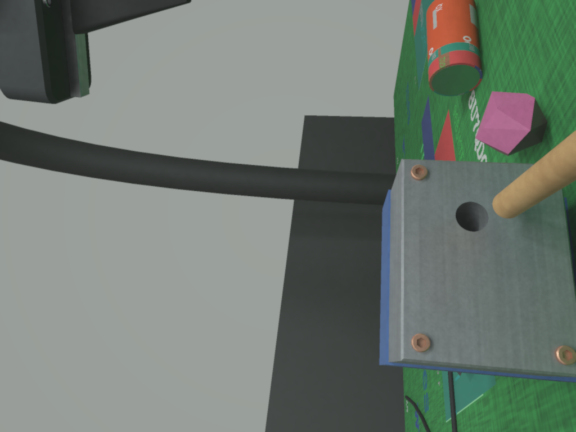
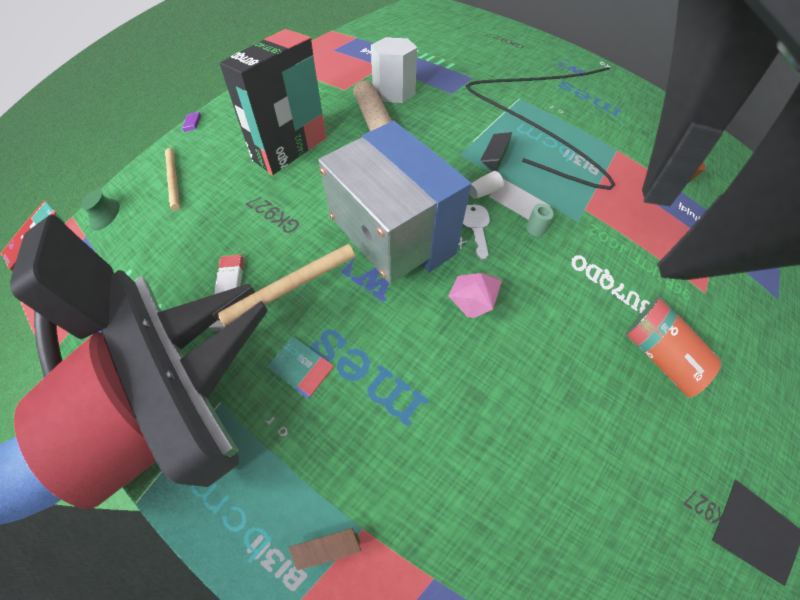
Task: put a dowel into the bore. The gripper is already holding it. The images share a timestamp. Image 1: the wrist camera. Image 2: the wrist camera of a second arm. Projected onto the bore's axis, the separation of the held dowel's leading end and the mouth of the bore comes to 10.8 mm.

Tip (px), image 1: x=506, y=205
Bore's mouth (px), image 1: x=471, y=216
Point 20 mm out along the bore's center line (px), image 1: x=493, y=193
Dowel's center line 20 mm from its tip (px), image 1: x=535, y=184
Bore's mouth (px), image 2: x=367, y=233
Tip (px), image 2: x=351, y=250
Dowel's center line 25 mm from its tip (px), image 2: x=311, y=271
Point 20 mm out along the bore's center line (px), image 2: x=336, y=252
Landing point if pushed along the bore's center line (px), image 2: x=367, y=240
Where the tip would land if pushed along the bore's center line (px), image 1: x=494, y=217
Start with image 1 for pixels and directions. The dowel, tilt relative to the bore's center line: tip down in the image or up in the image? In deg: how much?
5.2° up
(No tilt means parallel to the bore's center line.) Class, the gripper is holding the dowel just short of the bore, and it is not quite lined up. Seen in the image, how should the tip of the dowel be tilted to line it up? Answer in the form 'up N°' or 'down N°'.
down 5.2°
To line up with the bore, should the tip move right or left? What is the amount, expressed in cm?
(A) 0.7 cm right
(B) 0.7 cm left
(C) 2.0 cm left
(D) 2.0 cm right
B
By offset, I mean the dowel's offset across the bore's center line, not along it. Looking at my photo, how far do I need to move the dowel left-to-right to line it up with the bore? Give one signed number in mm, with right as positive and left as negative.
-7 mm
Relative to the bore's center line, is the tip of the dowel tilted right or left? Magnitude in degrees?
1.0° right
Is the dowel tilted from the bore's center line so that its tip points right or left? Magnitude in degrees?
1.0° right
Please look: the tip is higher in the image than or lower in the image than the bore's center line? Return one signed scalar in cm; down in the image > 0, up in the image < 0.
0.0
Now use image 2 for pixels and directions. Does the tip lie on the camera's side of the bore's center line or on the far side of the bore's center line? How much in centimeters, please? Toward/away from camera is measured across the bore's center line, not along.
0.6 cm to the far side
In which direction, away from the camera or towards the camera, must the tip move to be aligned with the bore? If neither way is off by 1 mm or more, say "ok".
Towards
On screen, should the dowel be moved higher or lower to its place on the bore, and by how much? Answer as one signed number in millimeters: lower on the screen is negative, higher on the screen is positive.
+4 mm
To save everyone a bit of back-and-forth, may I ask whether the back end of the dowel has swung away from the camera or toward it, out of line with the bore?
Away
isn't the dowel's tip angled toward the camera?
yes
